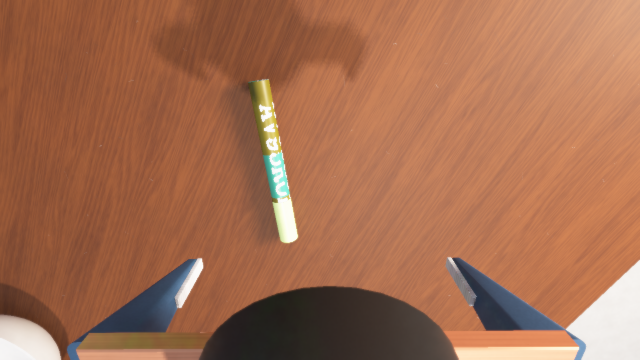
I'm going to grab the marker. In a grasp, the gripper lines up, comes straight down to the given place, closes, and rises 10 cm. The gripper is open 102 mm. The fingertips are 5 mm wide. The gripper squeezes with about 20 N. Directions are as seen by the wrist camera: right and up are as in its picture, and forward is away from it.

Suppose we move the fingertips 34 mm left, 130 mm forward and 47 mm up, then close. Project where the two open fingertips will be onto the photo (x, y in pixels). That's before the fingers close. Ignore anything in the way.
(220, 165) and (342, 164)

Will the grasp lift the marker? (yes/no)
yes

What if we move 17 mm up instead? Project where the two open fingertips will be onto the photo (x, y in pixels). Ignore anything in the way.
(202, 221) and (445, 220)

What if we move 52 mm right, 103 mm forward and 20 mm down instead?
(324, 252) and (459, 251)

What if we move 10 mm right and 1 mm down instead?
(225, 264) and (468, 263)

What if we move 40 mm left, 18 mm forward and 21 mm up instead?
(132, 209) and (346, 208)
